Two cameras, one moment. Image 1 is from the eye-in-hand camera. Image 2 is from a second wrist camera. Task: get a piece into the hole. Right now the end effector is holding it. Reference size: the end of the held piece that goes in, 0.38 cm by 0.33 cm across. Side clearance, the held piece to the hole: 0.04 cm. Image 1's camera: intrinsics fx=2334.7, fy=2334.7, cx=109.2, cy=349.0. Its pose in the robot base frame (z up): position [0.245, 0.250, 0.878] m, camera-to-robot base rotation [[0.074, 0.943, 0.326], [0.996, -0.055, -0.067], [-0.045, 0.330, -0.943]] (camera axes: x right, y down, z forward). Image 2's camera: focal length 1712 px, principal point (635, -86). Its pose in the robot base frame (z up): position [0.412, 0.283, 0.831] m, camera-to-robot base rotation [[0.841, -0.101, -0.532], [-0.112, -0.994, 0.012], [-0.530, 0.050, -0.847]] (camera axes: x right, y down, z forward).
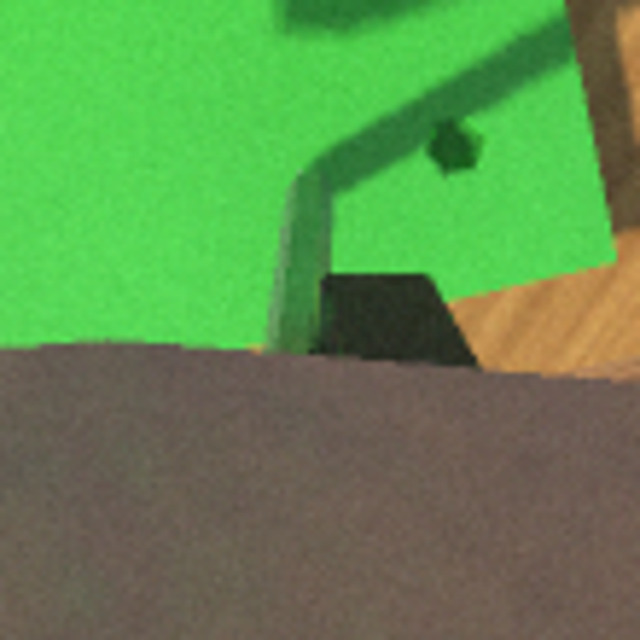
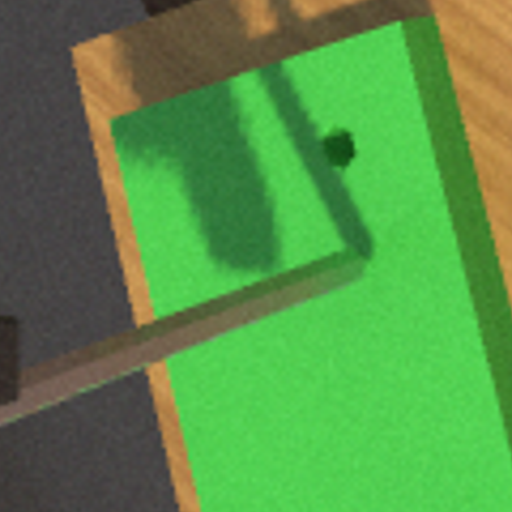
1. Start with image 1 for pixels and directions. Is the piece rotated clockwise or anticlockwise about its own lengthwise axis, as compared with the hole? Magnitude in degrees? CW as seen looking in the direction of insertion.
Unclear from this view: probably between 33.0 deg clockwise and 3.0 deg clockwise. I'd look again from closer, or from another side.
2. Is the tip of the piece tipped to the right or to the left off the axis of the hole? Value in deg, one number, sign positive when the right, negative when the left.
2.3
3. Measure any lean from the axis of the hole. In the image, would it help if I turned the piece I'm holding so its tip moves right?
No
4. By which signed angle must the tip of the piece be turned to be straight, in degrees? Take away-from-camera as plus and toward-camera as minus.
-4.0°
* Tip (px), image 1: (310, 190)
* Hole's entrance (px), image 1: (457, 146)
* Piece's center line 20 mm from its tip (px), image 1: (304, 251)
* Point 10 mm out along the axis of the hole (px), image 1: (470, 180)
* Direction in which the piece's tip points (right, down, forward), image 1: [0.10, -0.28, 0.96]
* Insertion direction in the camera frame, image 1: [0.05, -0.33, 0.94]
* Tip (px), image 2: (354, 264)
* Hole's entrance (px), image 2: (336, 147)
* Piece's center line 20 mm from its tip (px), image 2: (199, 324)
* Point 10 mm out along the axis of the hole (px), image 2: (267, 164)
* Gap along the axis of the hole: 1.9 mm
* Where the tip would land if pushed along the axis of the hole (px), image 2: (366, 260)
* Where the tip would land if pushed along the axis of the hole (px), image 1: (309, 184)
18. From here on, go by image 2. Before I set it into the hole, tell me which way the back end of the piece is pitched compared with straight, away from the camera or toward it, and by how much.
Away from the camera by 4.0°
